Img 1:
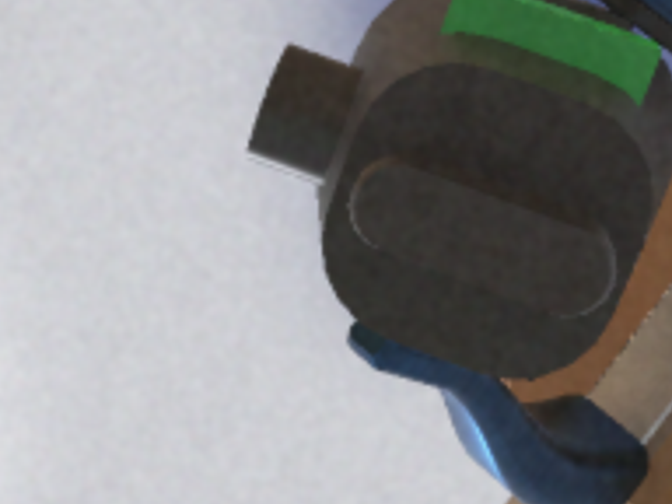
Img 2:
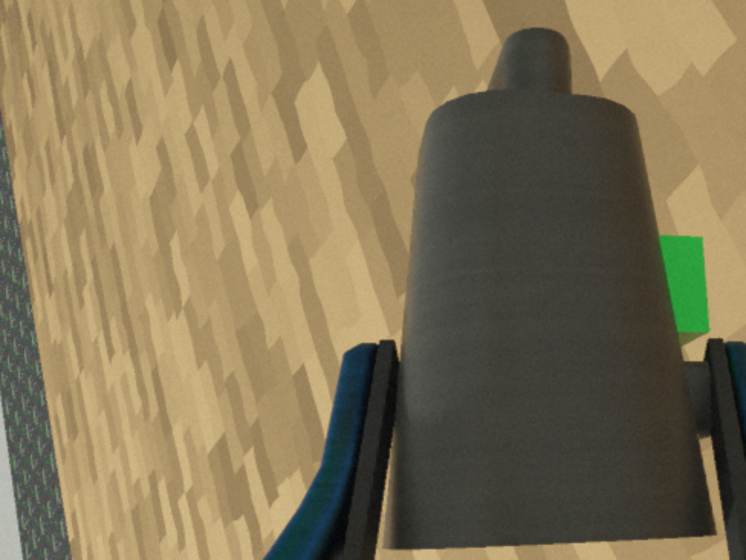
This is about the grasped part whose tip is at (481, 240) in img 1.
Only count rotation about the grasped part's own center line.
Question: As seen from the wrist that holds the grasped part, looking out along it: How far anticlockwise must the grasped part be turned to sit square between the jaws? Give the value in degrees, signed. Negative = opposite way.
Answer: 15
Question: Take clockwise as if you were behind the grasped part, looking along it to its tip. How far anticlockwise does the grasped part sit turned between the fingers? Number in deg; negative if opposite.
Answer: -15
